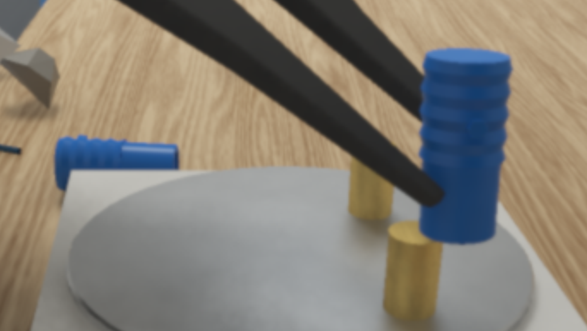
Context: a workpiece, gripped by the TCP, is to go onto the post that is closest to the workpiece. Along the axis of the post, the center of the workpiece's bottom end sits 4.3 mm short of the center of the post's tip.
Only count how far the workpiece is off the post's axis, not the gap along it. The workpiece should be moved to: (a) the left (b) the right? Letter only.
a
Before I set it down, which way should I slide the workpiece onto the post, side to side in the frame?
Left
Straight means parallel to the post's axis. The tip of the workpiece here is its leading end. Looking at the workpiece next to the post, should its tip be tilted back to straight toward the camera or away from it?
Its tip should be tilted back away from the camera.
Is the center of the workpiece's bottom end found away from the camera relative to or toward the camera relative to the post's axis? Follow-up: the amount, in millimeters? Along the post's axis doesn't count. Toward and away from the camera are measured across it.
Toward, 6.6 mm
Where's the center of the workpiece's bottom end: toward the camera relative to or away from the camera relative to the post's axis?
Toward
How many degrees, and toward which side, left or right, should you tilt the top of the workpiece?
3 degrees, right
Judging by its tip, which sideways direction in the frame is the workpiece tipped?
Right
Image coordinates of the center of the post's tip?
(416, 231)
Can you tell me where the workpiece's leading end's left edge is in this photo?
(418, 229)
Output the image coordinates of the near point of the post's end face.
(414, 243)
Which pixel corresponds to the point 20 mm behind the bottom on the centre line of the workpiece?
(461, 156)
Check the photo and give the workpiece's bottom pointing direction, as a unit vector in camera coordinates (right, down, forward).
[-0.03, 0.92, 0.39]
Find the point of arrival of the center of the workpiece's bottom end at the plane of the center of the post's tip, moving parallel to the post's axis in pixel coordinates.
(455, 246)
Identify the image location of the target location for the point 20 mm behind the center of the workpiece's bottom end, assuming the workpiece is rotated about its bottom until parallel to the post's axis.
(465, 158)
